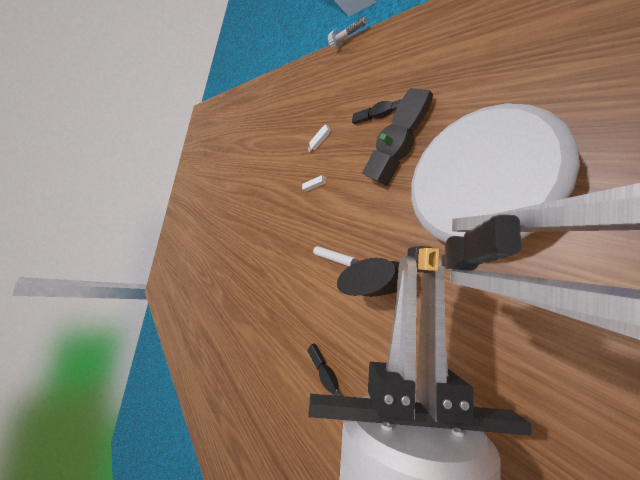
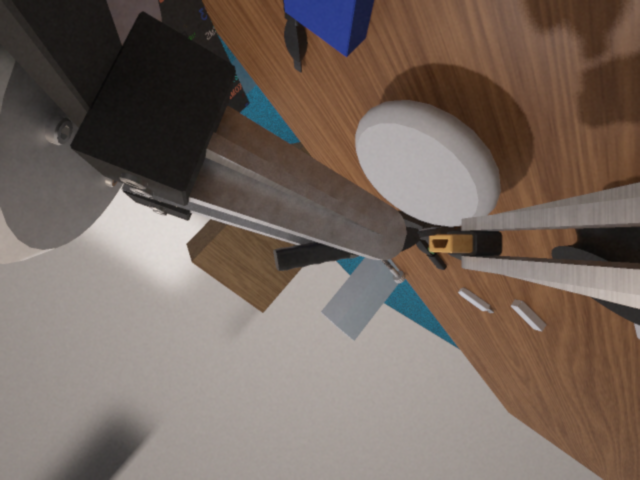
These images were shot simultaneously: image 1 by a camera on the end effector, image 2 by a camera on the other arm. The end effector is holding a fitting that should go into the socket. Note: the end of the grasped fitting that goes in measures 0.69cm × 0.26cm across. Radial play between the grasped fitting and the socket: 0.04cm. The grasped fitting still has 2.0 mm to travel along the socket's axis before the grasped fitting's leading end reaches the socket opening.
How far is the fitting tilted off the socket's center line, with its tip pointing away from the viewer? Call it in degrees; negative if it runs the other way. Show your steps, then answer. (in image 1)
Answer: If it were straight, the fitting would be seen about 25° from end-on
It's seen about 17° from end-on
Its tail end leans 25 - 17 = 8° toward the viewer, so its tip points away from the viewer
Answer: 8
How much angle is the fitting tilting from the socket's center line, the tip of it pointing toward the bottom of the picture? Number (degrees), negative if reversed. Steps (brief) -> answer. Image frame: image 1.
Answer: Tip at [444, 260]
50 mm back along its center line: [491, 240]
If it were straight, that would be at [520, 260]
The difference has a component of 20.5 px toward the top of the picture
At about 3.31 px/mm, that's 20.5 / 3.31 = 6.2 mm
Its tail end leans asin(6.2 / 50) = 7° that way, so its tip points toward the bottom of the picture
Answer: 7
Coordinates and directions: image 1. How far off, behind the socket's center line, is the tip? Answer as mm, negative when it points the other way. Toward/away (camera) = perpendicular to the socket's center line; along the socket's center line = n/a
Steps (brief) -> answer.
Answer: Image 1: tip at [444, 260], socket at [432, 259]
Image 2: tip at [435, 230], socket at [439, 243]
Let g be the gap along the axis, d the offset away from image 1's camera, and s the offset downward in image 1
s ≈ 0.7 mm
In image 1 it looks 5.0 mm out along the axis: 0.39 g + 0.92 d - 0.01 s = 5.0
In image 2 it looks 1.2 mm out along the axis: 0.71 g + 0.05 d - 0.7 s = 1.2
Solving: g = 2.1 mm, d = 4.6 mm
Answer: 4.6
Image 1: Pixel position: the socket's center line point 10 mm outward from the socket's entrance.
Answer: [441, 259]
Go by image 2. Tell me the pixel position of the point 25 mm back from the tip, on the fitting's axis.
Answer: [374, 242]
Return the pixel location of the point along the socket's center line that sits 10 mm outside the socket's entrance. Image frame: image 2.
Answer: [417, 243]
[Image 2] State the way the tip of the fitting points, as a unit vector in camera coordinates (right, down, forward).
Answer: [0.96, -0.16, 0.25]
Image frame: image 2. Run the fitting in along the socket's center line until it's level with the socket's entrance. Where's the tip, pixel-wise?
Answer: [440, 230]
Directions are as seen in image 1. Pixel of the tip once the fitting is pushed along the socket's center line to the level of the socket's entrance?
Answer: [442, 260]
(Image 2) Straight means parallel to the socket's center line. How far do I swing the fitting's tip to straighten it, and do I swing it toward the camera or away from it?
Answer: 6°, away from the camera
